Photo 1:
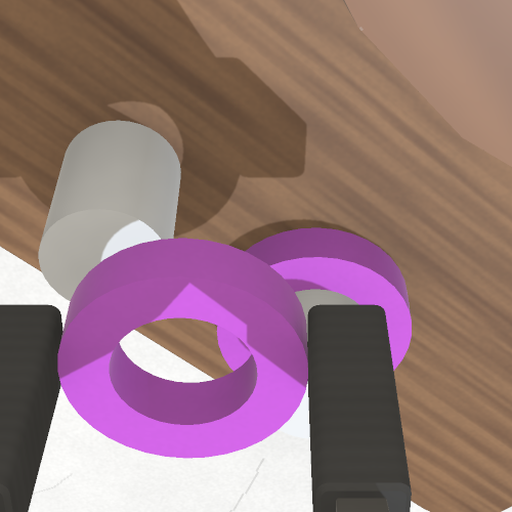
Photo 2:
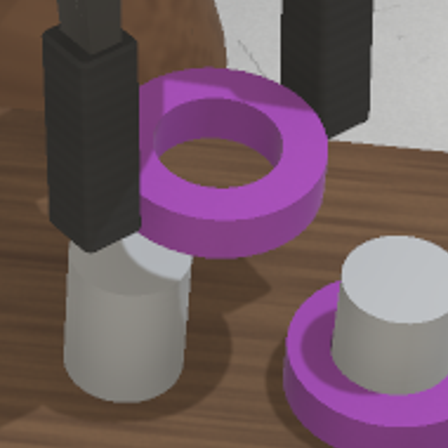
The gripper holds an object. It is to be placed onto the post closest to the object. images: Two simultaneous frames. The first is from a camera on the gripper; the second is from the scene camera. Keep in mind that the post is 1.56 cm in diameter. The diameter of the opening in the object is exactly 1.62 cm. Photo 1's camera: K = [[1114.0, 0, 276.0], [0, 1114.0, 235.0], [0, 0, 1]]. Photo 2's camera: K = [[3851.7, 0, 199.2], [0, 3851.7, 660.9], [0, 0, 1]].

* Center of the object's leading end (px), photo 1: (187,331)
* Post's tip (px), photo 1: (104,262)
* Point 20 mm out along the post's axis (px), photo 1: (80,381)
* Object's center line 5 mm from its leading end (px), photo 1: (184,362)
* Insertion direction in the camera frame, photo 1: [0.00, -0.60, 0.80]
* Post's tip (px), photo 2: (130,251)
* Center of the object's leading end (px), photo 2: (214,182)
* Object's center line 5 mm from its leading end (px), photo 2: (217,153)
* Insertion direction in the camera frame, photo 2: [-0.06, 0.63, 0.77]
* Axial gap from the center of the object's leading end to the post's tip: 9 mm
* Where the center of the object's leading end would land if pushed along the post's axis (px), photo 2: (210,234)
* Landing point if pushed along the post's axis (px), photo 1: (192,281)
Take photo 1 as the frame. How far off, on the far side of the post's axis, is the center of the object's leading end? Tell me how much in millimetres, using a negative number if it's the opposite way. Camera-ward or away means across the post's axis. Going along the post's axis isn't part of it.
1
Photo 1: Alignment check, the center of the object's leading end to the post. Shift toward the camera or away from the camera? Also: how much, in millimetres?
1 mm toward
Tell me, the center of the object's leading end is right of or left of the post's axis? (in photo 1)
Right
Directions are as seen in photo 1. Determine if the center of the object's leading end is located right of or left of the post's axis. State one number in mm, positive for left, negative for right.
-11
